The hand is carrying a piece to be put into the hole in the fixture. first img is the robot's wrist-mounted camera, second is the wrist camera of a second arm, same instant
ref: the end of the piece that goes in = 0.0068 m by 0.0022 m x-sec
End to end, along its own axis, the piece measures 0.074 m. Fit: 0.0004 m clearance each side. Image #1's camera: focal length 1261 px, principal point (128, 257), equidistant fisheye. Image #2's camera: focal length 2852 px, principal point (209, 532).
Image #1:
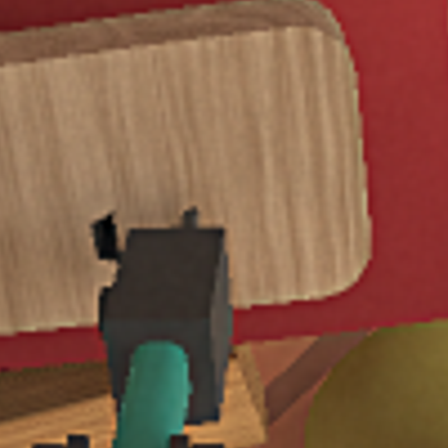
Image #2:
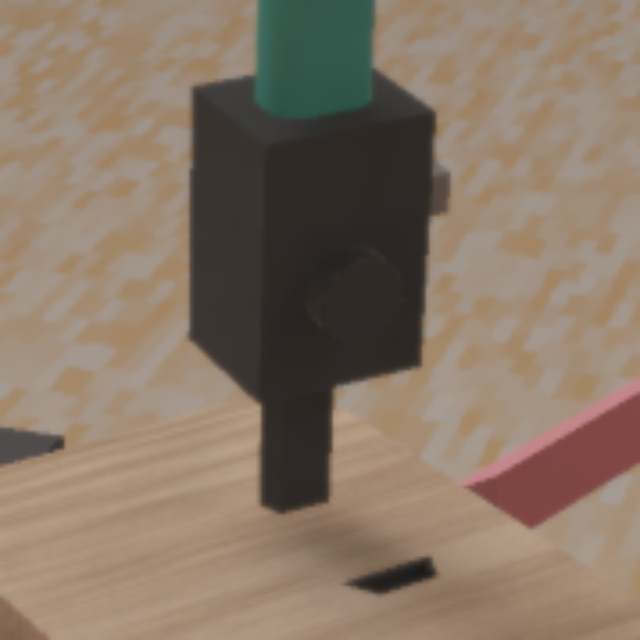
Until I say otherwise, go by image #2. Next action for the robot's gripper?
Tilt the piece's tail end 4° left and 4° away from the camera, pivoting on its tip. Roll it 3° counterclockwise, as seen from its tail end. Shift the piece 8.2 mm right and 10.5 mm toward the camera. Then slide it straight in.
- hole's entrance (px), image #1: (105, 239)
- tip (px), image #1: (192, 225)
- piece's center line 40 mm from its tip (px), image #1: (159, 385)
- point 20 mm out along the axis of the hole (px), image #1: (96, 308)
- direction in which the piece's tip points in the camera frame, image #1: [0.14, -0.50, 0.86]
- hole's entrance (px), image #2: (397, 577)
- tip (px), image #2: (298, 502)
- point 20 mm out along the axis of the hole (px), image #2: (392, 357)
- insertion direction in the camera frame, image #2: [0.05, 0.89, 0.45]
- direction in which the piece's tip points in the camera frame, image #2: [-0.01, 0.85, 0.52]
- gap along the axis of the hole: 2.0 mm
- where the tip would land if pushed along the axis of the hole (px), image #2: (299, 523)
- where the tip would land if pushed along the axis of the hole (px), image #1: (192, 219)
